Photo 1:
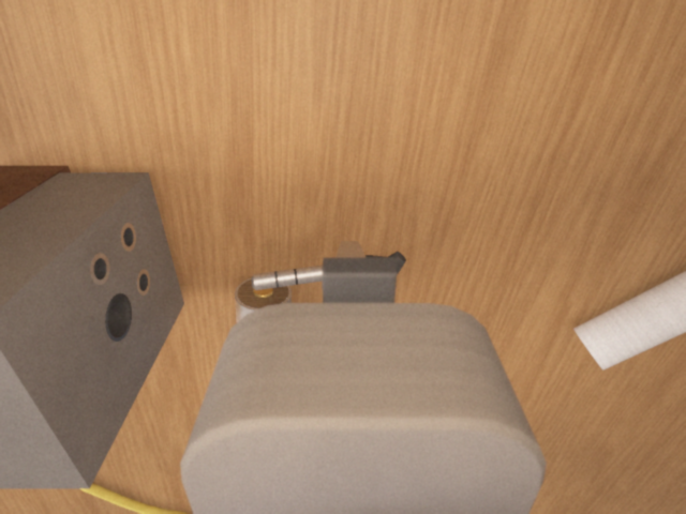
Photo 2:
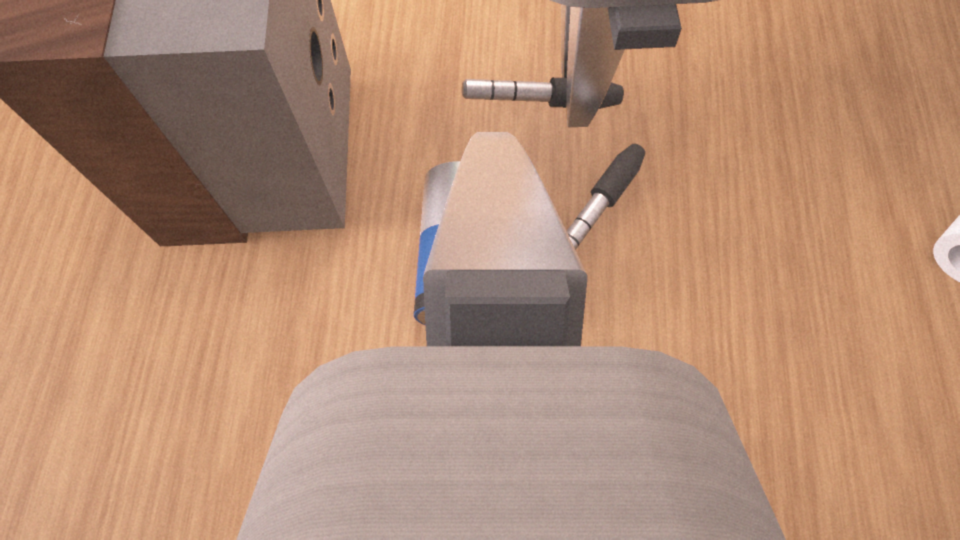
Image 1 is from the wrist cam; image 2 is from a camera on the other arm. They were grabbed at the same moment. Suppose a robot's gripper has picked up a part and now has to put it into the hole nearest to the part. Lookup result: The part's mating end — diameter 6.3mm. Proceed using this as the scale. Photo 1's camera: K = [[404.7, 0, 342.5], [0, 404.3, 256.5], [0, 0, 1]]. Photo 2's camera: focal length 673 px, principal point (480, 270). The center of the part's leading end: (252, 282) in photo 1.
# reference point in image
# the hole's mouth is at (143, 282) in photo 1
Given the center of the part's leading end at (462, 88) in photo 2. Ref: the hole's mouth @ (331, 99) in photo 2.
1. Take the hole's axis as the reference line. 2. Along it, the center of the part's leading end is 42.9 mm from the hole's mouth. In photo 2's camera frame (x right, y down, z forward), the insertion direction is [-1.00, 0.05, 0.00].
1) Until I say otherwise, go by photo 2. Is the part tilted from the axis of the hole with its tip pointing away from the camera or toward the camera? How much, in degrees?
toward, 9°

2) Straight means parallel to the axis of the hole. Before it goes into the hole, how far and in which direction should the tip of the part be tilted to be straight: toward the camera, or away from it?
9° away from the camera

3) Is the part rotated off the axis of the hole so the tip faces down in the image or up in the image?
up

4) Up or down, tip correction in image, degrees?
Down 5°

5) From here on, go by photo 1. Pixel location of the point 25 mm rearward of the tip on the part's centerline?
(316, 273)

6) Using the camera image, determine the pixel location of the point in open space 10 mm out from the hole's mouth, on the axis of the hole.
(169, 282)

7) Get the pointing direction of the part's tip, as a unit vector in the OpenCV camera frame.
[-0.98, 0.13, -0.13]

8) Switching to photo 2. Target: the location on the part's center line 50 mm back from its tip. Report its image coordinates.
(608, 94)

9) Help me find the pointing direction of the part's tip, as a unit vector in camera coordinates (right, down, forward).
[-0.98, 0.01, -0.18]

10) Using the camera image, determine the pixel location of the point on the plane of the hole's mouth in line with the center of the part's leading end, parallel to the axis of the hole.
(330, 94)

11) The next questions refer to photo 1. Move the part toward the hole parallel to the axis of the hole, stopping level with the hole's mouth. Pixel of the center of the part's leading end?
(141, 282)

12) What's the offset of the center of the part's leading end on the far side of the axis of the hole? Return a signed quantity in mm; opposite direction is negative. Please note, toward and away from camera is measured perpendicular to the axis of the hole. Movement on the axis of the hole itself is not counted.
-1.4

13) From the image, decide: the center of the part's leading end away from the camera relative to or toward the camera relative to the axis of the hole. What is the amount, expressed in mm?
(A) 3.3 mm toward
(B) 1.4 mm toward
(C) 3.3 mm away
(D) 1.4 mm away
B
